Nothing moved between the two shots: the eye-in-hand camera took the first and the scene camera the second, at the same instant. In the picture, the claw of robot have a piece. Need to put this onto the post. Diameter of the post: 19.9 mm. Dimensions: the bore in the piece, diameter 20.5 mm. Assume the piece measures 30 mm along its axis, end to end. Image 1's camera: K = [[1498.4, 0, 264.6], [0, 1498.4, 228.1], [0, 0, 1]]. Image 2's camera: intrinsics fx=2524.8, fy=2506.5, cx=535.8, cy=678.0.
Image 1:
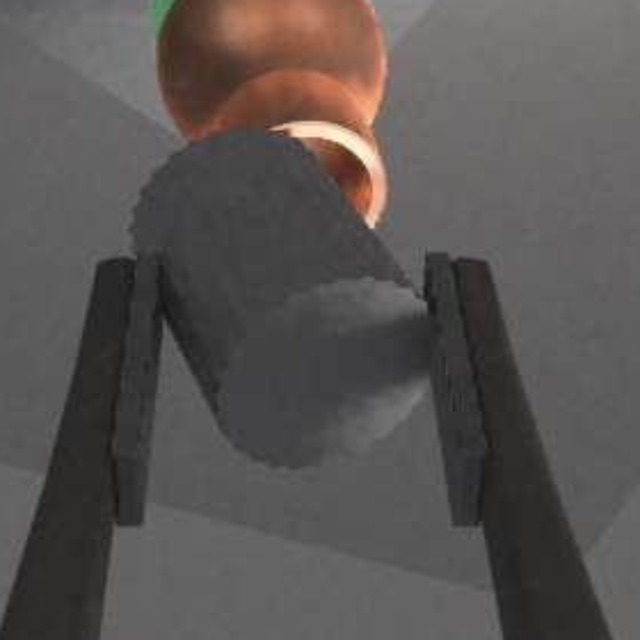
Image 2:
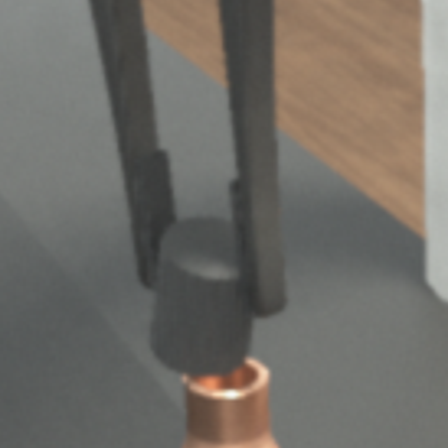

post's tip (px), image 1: [303, 197]
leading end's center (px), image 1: [230, 217]
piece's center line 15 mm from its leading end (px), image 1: [277, 292]
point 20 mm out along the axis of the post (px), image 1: [328, 294]
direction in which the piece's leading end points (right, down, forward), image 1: [-0.35, -0.54, 0.77]
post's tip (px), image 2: [225, 375]
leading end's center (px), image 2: [199, 346]
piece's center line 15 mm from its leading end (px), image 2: [206, 297]
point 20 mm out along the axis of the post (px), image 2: [222, 299]
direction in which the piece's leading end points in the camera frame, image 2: [-0.20, 0.69, 0.70]
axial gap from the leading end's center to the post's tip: 4.4 mm
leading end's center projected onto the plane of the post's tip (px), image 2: [200, 362]
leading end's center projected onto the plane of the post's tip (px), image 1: [227, 197]

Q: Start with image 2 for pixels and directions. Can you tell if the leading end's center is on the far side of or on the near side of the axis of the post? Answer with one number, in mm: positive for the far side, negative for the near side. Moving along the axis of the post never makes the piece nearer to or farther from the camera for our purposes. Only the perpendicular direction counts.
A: 6.8

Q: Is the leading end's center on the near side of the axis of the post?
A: no

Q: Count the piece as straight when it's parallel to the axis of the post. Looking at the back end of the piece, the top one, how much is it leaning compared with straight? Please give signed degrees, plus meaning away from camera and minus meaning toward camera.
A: -12°

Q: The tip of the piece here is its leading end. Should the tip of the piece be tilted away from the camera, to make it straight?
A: No

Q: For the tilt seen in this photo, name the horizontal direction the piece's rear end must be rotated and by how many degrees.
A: Left, 8°

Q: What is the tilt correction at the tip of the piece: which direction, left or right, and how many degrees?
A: Right, 8°

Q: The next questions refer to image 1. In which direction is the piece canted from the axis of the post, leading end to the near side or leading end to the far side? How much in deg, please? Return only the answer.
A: 5° to the near side

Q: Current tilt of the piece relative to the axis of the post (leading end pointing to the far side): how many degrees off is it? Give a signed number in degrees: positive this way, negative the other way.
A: -5
